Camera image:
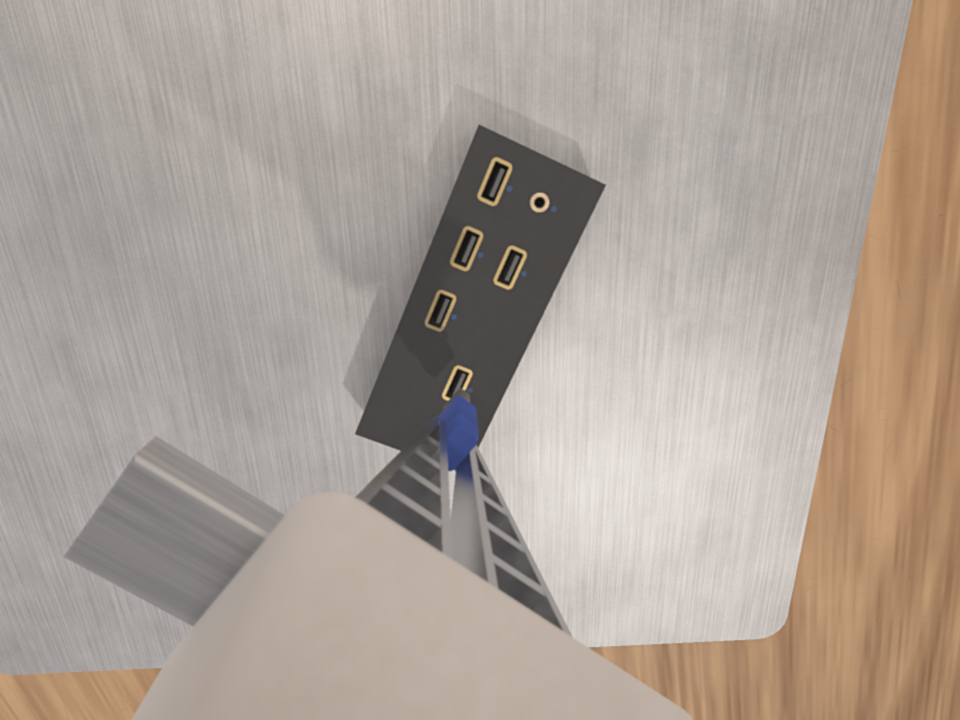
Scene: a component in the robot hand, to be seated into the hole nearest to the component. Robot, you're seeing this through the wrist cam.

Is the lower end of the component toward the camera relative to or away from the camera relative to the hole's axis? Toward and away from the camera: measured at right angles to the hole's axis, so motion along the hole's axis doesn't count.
Away

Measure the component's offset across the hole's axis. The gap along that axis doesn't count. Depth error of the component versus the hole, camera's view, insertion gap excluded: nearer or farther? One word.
farther

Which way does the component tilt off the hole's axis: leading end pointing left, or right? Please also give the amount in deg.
Left, 0.8 degrees

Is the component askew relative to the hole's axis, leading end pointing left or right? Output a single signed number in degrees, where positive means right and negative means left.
-0.8

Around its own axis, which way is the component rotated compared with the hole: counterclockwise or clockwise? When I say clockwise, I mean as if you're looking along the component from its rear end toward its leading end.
Clockwise

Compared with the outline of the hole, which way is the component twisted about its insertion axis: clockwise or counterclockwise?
It's twisted clockwise.

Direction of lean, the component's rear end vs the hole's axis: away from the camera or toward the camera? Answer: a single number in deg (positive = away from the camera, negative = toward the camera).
-1.5

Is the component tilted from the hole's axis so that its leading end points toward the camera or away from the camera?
Away
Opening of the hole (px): [457, 384]
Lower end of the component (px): [454, 402]
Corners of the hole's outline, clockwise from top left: [457, 367], [469, 372], [457, 401], [444, 396]
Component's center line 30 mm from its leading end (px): [454, 440]
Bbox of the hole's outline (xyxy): [444, 367, 469, 401]
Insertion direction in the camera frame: [-0.03, -0.34, 0.94]
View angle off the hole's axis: 22.2 degrees
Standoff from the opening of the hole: 15 mm
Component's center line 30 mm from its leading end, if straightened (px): [452, 443]
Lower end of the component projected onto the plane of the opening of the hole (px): [454, 387]
